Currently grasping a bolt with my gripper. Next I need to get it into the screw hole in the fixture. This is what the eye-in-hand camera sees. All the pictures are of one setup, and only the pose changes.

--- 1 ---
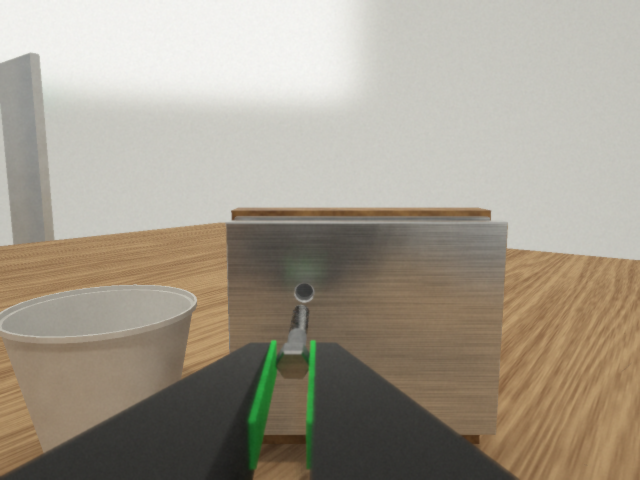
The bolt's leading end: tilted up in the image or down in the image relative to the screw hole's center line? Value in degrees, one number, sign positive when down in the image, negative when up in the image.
-11

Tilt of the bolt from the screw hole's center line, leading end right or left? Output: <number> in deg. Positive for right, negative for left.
2
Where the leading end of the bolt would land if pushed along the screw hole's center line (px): (303, 295)

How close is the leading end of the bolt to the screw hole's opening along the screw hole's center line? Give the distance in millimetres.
Unclear when looking along the axis: about 6 to 22 mm. A look from the side would settle it.

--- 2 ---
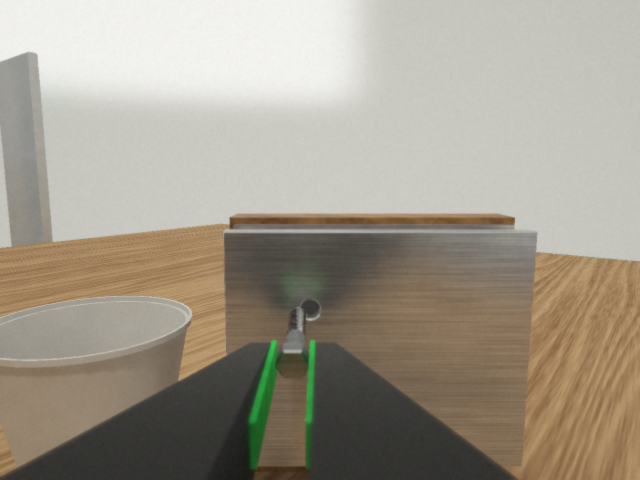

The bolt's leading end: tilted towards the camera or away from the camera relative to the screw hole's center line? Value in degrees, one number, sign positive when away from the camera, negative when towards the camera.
-8
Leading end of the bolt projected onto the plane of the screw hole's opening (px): (298, 312)
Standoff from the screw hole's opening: 2 mm

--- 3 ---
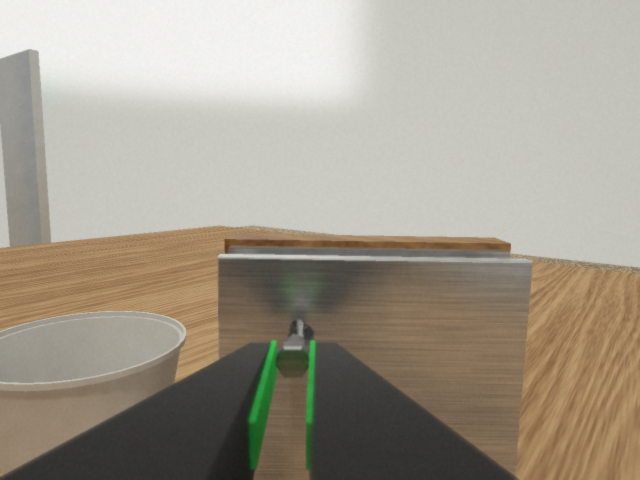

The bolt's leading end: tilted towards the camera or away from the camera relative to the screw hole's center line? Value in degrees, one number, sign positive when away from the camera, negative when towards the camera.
1

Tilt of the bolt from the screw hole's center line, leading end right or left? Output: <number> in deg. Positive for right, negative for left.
0
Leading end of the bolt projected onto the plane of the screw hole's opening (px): (298, 326)
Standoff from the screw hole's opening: 0 mm

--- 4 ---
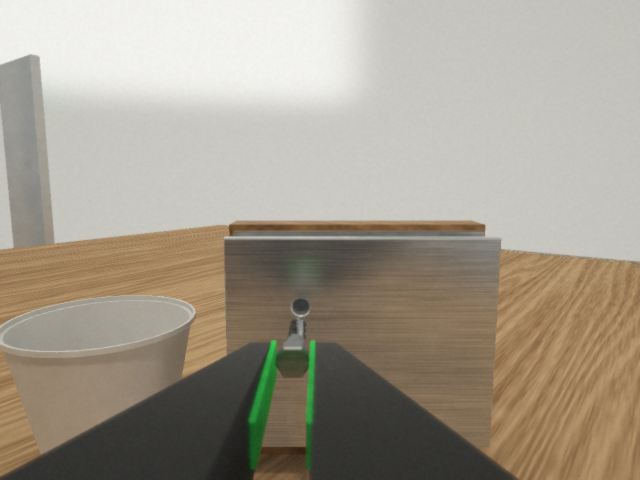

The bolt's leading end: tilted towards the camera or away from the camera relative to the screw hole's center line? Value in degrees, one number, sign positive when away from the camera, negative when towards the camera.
0

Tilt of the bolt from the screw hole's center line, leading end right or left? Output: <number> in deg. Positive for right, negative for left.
0
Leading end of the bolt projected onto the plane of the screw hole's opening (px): (300, 307)
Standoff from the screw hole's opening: 19 mm
